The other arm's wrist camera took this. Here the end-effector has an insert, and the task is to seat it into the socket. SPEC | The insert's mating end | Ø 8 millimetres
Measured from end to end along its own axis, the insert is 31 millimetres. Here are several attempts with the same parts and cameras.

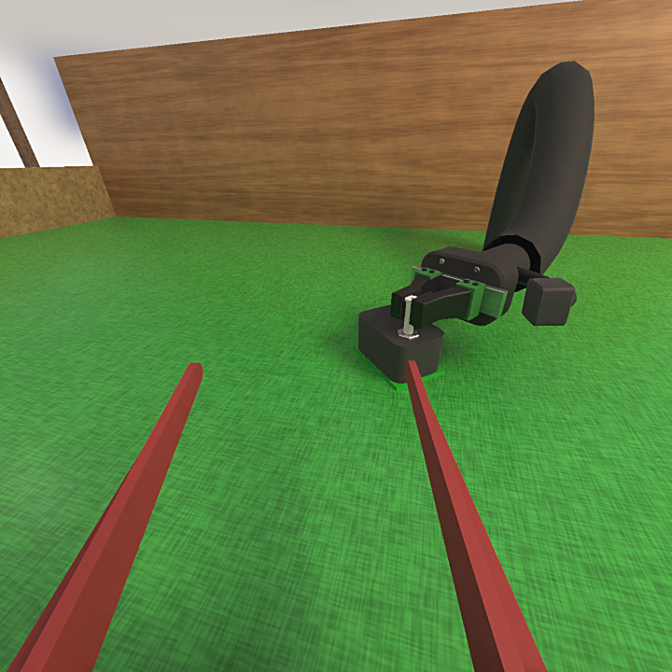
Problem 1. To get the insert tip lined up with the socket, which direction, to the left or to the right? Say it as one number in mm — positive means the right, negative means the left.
0
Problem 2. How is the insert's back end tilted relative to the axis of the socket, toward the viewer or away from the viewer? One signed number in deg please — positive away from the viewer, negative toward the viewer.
0
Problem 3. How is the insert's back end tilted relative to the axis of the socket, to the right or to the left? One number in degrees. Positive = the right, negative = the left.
0
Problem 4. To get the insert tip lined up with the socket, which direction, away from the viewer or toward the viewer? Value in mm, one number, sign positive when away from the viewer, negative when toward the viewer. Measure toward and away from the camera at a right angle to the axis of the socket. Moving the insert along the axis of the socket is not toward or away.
0
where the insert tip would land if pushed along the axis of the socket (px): (408, 332)

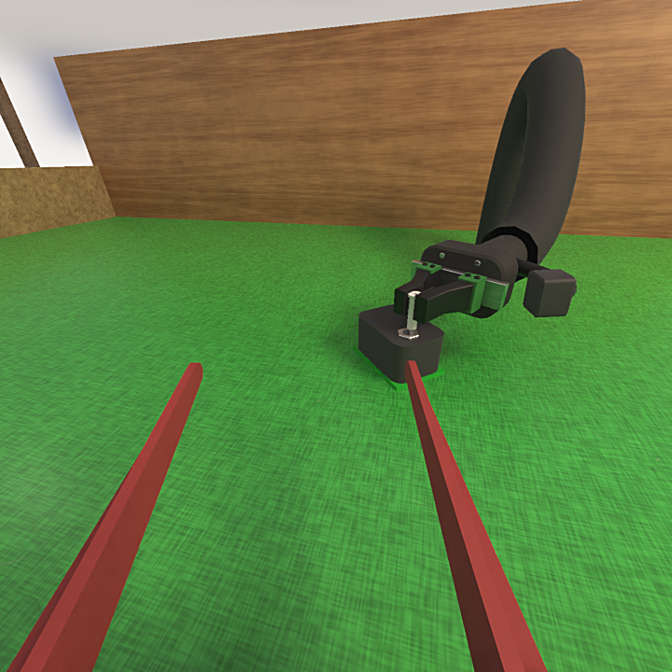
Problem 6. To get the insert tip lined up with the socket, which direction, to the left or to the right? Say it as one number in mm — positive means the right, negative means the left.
-2
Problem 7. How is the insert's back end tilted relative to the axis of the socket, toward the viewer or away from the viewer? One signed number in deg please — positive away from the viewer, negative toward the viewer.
-2
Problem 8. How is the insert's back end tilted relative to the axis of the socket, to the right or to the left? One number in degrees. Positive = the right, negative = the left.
-1
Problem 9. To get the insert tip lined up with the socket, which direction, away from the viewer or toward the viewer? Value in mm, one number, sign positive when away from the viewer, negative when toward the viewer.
-4
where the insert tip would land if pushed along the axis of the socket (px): (411, 330)

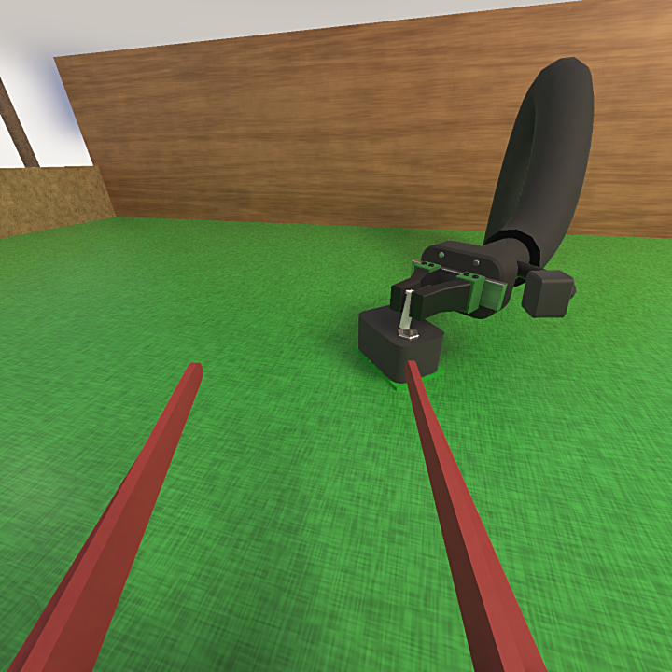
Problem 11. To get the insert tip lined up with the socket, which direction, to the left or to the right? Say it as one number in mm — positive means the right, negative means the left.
+4
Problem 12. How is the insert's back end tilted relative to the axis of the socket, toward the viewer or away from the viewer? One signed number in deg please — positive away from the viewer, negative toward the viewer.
+9
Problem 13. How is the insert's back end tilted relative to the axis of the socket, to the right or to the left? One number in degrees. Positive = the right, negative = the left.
+7
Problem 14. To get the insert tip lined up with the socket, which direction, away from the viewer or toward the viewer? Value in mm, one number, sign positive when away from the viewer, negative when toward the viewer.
0
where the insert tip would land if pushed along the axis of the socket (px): (403, 332)

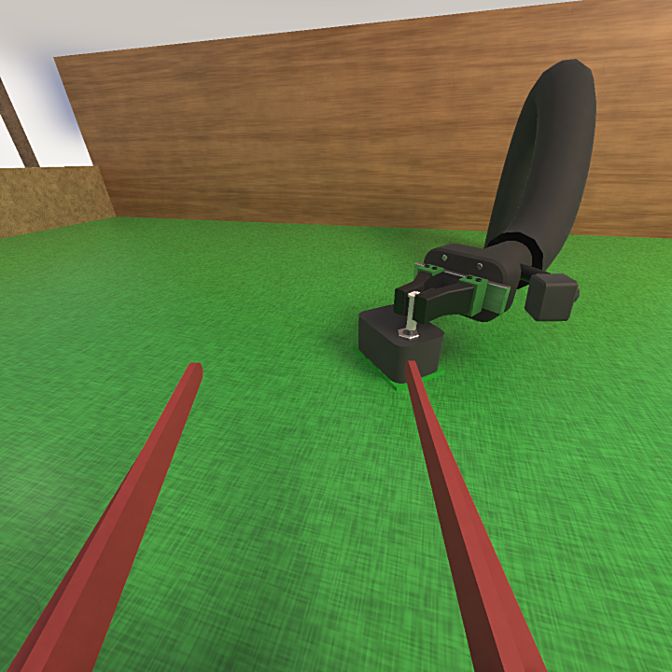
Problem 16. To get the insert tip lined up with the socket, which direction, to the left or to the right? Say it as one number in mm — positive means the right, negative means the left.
-2
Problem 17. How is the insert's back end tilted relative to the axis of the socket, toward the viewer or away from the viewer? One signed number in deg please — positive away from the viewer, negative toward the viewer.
0
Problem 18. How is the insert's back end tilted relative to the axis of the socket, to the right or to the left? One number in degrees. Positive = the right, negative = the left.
0
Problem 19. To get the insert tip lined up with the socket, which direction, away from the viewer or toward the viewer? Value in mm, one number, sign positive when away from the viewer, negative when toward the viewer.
-3
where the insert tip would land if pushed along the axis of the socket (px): (410, 331)

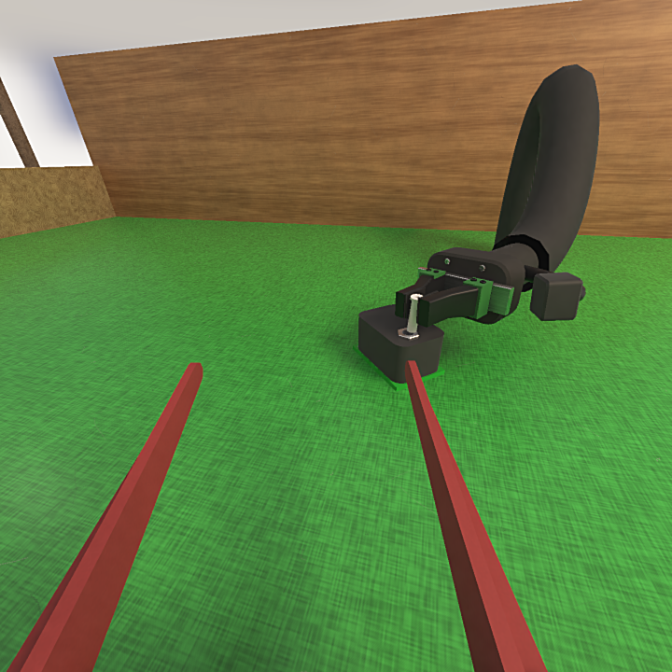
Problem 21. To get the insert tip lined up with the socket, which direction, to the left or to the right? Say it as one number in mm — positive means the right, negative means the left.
-3
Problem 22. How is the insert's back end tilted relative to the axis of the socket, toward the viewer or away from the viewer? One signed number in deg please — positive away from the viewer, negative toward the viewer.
-2
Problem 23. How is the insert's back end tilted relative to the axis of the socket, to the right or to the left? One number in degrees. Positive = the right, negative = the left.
+3
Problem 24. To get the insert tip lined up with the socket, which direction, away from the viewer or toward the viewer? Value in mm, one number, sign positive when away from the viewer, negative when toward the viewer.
-4
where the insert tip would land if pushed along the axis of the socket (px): (411, 330)

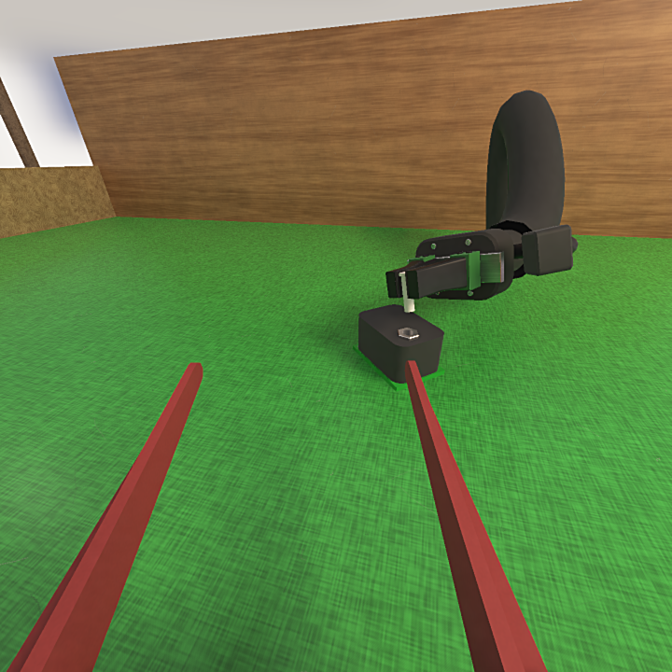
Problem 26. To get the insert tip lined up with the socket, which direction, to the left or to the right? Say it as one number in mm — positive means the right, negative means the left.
+1
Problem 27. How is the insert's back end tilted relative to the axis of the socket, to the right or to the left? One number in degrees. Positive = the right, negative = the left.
-11
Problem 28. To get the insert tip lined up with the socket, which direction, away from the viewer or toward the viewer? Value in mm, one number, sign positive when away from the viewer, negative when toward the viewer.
0
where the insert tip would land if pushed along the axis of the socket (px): (407, 332)

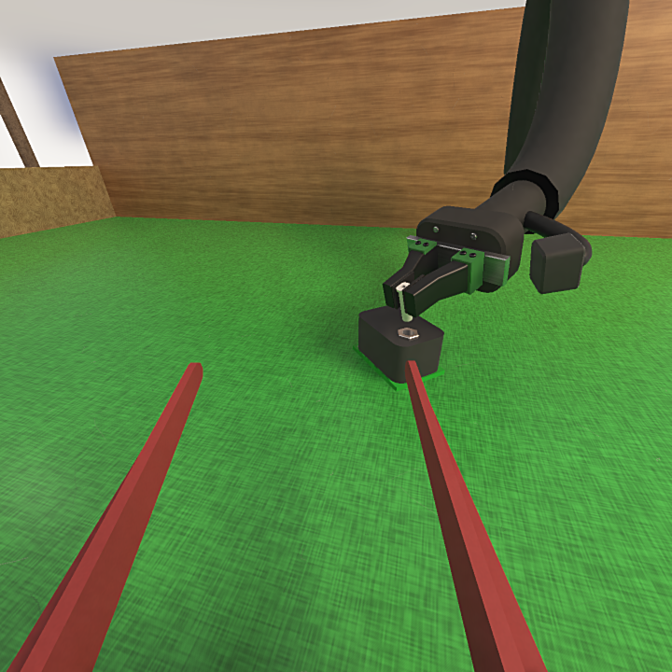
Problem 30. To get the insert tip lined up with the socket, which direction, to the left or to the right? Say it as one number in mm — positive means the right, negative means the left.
+2
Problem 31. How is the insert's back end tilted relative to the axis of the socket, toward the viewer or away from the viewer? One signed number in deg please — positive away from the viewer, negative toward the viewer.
-14
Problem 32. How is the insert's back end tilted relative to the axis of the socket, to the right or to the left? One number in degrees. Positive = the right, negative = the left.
-10
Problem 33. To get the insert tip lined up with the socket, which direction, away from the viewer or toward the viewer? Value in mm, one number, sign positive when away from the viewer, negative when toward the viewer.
+2
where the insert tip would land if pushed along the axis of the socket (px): (405, 333)

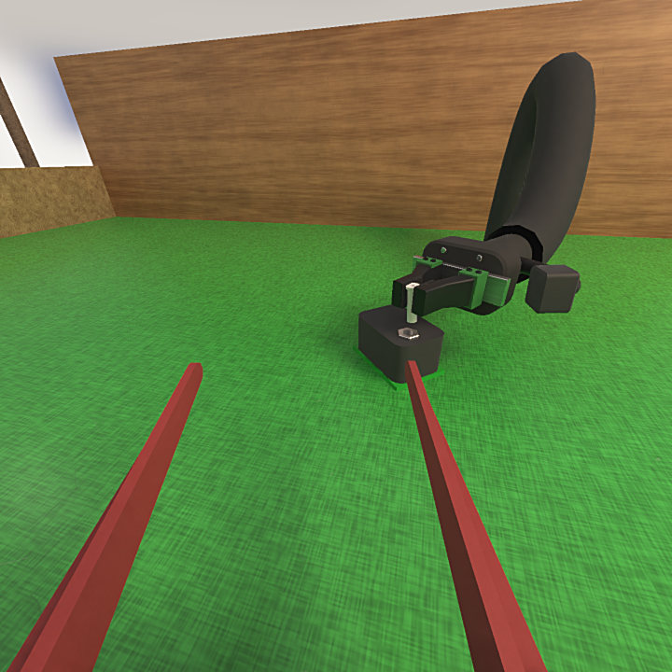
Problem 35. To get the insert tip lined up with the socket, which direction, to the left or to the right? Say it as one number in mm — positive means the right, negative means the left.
-2
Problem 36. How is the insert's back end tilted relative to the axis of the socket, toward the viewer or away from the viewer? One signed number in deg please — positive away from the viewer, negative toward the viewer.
-2
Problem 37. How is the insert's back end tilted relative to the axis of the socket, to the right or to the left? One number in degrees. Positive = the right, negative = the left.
-4
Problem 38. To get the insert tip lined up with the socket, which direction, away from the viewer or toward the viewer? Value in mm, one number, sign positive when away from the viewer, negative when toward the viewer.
-2
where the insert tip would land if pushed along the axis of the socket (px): (410, 331)
